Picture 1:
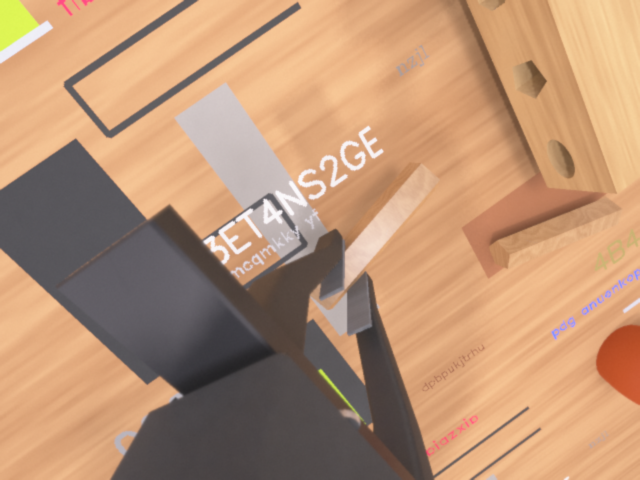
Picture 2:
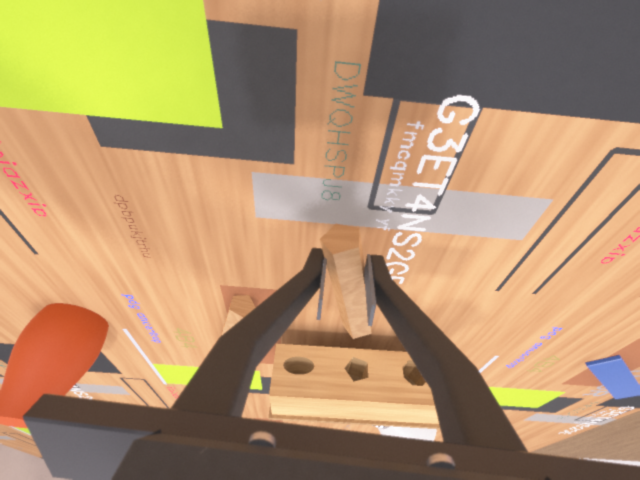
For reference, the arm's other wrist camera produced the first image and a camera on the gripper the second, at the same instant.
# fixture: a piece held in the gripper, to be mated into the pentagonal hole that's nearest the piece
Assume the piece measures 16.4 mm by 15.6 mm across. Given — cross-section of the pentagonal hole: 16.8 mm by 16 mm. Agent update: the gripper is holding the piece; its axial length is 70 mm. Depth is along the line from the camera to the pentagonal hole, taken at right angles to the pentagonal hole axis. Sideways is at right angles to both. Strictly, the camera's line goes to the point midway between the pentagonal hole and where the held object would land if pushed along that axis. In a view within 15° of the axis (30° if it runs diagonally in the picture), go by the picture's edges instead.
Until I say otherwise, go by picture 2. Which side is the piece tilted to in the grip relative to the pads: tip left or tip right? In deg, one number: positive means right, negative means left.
14
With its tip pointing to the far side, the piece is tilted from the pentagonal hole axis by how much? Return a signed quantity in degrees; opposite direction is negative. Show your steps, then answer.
Tip at (358,324)
50 mm back along its center line: (347,269)
If it were straight, that would be at (375,268)
The difference has a component of 7.6 px to the near side
At about 1.8 px/mm, that's 7.6 / 1.8 = 4.2 mm
Its back end leans asin(4.2 / 50) = 5° that way, so its tip points to the far side
Answer: 5
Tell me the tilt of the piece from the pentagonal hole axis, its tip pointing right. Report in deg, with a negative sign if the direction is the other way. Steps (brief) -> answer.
Tip at (358,324)
50 mm back along its center line: (347,269)
If it were straight, that would be at (375,268)
The difference has a component of 25.7 px left
At about 2.32 px/mm, that's 25.7 / 2.32 = 11.1 mm
Its back end leans asin(11.1 / 50) = 13° that way, so its tip points right
Answer: 13
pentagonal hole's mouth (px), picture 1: (528,79)
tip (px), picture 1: (425,174)
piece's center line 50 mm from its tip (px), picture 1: (348,263)
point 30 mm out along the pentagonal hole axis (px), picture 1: (470,121)
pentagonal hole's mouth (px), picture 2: (357,369)
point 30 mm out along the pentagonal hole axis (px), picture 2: (364,349)
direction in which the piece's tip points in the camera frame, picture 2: [0.17, 0.66, 0.73]
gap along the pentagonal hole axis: 56.4 mm
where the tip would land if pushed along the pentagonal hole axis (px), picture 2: (346,365)
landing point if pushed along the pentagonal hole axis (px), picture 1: (531,96)
